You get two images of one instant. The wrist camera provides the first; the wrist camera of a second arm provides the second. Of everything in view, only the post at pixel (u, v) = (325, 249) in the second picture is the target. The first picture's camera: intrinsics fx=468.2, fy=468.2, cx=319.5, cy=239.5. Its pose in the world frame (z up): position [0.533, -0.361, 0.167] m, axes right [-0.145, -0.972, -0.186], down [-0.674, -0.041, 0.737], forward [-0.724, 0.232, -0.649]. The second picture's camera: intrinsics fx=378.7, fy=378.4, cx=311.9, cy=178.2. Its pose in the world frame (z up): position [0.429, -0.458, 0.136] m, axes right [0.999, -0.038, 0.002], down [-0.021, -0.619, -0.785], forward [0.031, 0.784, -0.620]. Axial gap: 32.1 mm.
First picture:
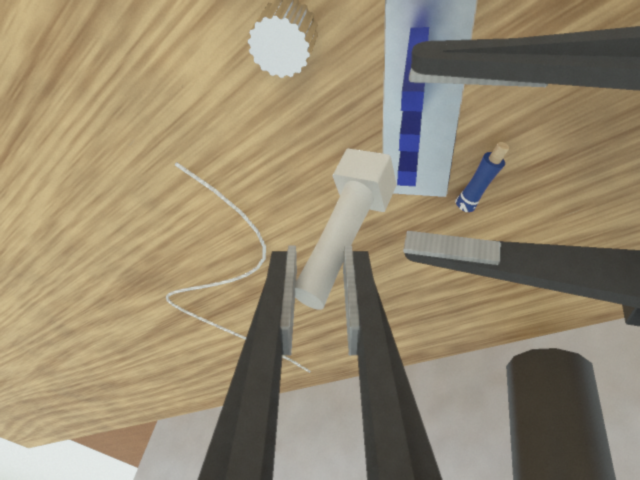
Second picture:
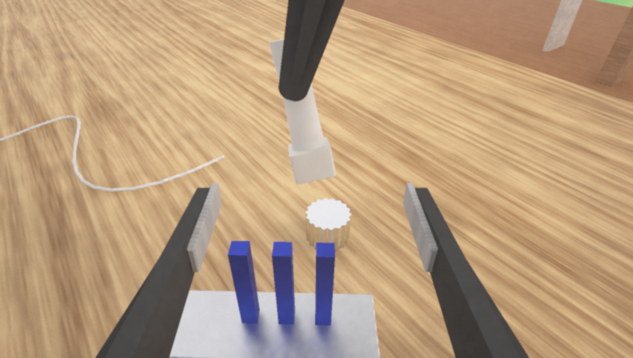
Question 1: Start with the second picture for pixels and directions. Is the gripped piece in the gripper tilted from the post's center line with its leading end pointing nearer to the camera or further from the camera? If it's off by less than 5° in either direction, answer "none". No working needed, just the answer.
Nearer

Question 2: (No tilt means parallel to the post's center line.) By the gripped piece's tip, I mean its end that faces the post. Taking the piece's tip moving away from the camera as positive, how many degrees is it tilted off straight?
-15.2°

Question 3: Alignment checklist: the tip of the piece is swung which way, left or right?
right

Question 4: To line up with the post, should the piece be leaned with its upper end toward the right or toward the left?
Its upper end should be leaned toward the right.

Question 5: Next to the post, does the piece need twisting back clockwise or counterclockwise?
clockwise

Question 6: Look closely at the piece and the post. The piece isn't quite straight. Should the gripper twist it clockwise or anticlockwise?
clockwise

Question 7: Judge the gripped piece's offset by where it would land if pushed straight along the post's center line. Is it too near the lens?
No

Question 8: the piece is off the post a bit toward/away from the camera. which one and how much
away, 10.9 mm

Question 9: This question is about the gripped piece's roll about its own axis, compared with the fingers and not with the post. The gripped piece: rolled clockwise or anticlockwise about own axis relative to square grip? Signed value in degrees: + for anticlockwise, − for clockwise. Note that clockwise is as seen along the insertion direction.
16.7
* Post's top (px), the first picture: (412, 101)
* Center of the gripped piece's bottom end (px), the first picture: (372, 167)
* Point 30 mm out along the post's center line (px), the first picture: (406, 152)
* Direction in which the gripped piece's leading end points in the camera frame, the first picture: [0.41, -0.81, 0.42]
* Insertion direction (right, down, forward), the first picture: [0.19, -0.74, 0.65]
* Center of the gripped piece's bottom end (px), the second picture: (314, 173)
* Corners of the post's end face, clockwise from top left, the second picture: (316, 242), (334, 242), (335, 257), (315, 256)
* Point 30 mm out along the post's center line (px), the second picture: (327, 196)
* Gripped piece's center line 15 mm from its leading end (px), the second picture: (306, 137)
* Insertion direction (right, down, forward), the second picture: [0.00, 0.78, 0.62]
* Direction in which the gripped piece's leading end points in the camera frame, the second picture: [0.19, 0.90, 0.38]
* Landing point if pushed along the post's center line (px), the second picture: (313, 230)
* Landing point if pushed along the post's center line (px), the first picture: (381, 112)

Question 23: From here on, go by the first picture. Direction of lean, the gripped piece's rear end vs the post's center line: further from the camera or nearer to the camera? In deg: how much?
13.1° further

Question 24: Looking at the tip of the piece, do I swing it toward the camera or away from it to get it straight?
Away

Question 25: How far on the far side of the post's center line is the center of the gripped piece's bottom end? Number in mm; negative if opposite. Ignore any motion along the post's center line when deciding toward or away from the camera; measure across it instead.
6.1

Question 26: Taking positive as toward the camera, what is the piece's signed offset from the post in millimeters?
-6.1 mm
